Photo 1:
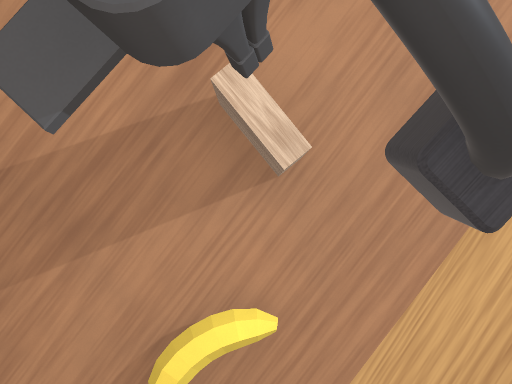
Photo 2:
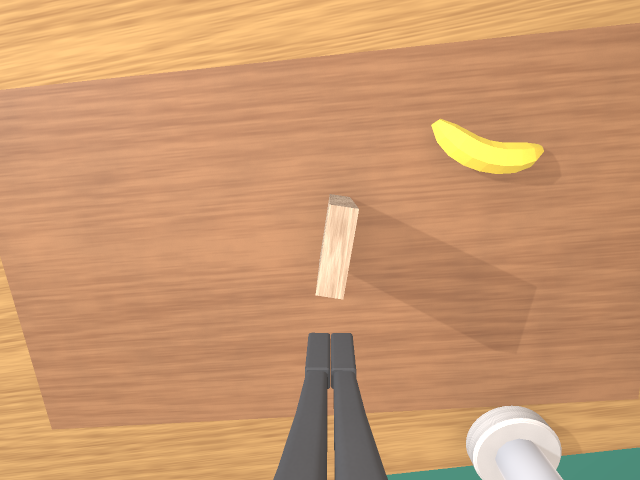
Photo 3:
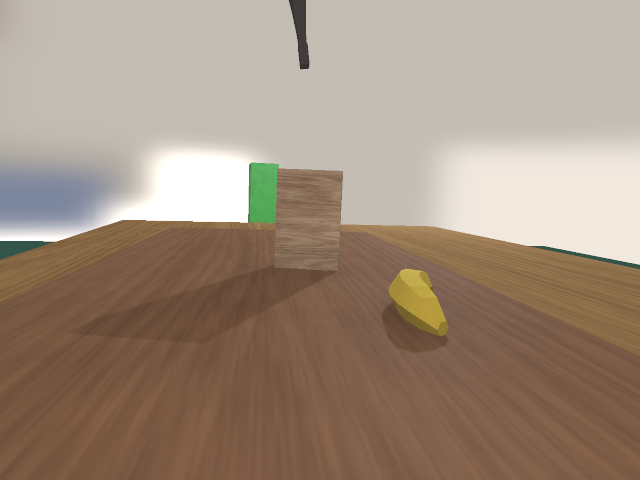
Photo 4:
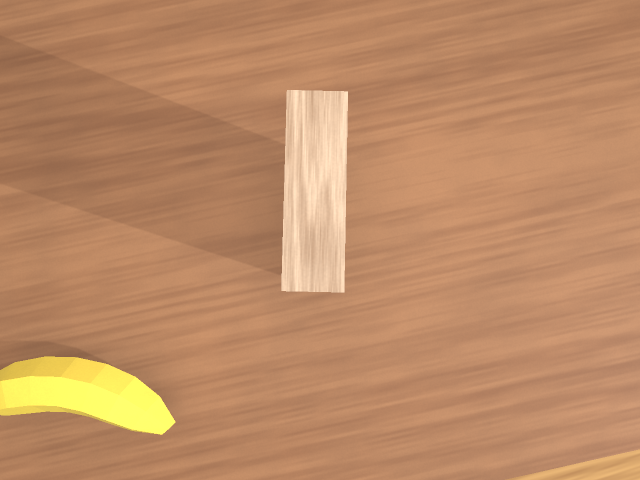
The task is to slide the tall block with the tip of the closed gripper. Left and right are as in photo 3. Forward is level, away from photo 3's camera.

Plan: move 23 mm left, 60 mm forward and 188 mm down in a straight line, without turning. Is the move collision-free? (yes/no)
yes
